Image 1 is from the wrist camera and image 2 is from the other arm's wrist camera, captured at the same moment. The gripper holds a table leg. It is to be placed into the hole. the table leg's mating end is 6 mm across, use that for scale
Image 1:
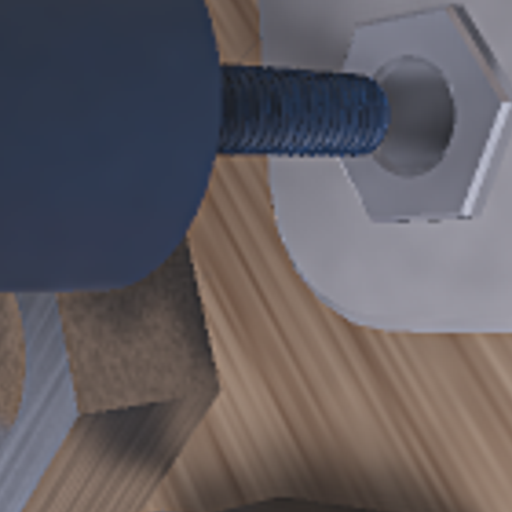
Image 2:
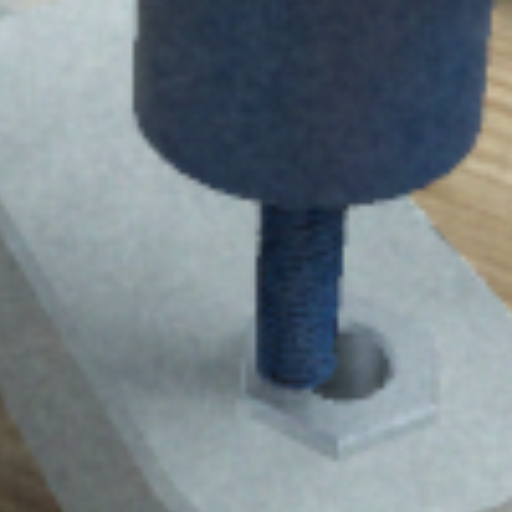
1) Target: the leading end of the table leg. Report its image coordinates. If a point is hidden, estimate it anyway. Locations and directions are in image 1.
(359, 115)

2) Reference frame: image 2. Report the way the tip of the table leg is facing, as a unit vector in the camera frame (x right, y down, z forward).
[-0.04, 0.60, 0.80]

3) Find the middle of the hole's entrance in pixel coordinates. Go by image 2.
(340, 359)

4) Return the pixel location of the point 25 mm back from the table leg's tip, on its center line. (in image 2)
(309, 79)

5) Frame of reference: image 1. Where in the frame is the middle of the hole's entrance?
(407, 116)

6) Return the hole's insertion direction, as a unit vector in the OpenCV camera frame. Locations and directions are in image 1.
[0.73, 0.05, 0.68]

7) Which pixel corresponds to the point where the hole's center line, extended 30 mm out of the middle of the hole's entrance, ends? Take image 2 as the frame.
(369, 15)

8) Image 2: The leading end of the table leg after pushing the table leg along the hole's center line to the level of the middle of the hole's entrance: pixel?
(294, 371)

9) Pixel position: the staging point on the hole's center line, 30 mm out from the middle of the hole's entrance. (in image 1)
(52, 104)

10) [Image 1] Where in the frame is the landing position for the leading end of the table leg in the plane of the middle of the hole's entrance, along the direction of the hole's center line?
(366, 115)

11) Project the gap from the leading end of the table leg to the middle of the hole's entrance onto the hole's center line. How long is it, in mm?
0.8 mm

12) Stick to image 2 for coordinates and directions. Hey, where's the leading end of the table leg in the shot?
(294, 363)

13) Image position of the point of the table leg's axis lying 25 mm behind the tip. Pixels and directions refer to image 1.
(75, 102)

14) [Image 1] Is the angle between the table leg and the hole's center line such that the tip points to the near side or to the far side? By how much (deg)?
Far side, 0.1°

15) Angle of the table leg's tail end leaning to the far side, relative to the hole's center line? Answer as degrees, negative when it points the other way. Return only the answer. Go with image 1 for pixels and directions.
-0.1

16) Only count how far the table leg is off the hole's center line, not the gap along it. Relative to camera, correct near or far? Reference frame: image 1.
Near

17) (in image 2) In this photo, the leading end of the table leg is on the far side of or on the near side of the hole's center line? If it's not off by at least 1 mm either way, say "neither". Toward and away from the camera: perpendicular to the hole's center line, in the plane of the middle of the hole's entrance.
Near side

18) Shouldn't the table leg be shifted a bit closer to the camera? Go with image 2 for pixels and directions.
No
